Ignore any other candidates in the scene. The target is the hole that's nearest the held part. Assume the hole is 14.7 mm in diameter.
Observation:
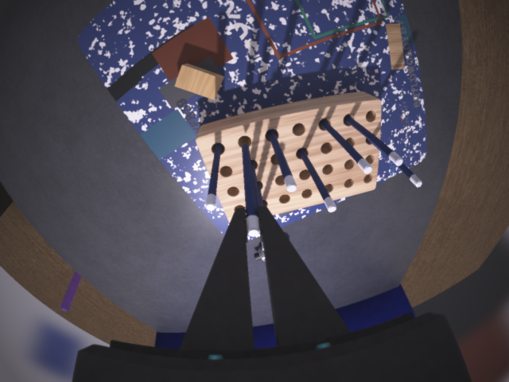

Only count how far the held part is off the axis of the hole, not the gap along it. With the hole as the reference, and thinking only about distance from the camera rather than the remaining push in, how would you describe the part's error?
Closer to the camera than the target
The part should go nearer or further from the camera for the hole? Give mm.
Further, 2.7 mm.
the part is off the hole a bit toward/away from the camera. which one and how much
toward, 2.7 mm
